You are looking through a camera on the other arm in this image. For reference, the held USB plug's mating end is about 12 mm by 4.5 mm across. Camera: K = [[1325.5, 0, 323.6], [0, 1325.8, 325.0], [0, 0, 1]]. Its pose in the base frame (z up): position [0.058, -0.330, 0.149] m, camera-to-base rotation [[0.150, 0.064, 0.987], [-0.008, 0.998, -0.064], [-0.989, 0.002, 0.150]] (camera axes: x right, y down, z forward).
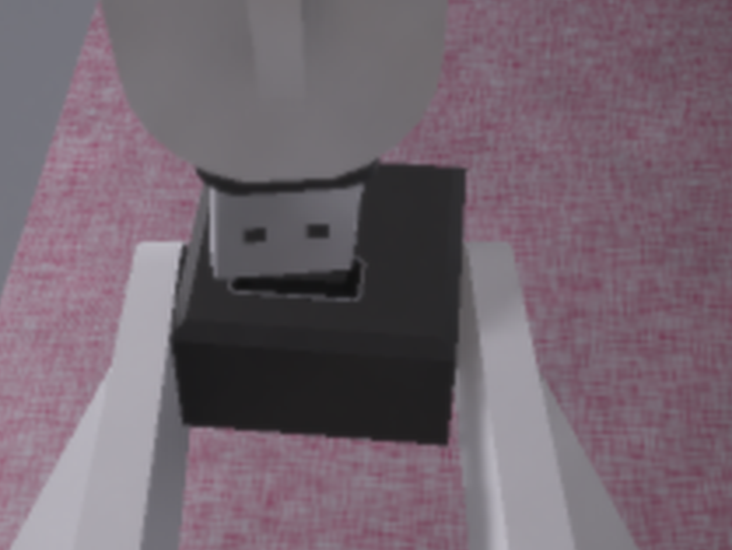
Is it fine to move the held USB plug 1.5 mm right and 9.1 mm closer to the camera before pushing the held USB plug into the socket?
Not yet. That move goes the wrong way. Swing the held USB plug's rear end 4 deg left and 3 deg farther from the camera, pivoting on its tip. Turn it 14 deg clockwise, as seen from its rear end. Move the held USB plug 1.5 mm right and 9.1 mm farther from the camera. Then push it straight in.

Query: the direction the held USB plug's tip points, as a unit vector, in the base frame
[0.82, 0.54, 0.19]

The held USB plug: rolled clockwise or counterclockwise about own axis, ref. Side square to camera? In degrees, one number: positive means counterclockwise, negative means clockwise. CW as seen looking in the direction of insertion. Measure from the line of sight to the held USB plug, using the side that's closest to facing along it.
10

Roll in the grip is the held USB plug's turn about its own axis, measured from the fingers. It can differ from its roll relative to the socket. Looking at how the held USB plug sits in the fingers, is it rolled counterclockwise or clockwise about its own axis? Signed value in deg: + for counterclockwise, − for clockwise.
6

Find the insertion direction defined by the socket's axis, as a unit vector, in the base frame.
[0.81, 0.58, 0.10]
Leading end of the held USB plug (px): (280, 255)
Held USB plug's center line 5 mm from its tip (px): (282, 218)
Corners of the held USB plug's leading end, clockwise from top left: (209, 240), (344, 231), (351, 270), (214, 280)
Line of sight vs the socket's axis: 41 deg
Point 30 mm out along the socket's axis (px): (285, 33)
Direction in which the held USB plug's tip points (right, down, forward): [-0.07, 0.59, 0.81]

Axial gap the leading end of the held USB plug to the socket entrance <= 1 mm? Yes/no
No
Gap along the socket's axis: 13.1 mm
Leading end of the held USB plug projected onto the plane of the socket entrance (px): (285, 348)
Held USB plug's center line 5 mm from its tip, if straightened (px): (277, 215)
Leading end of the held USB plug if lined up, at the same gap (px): (292, 181)
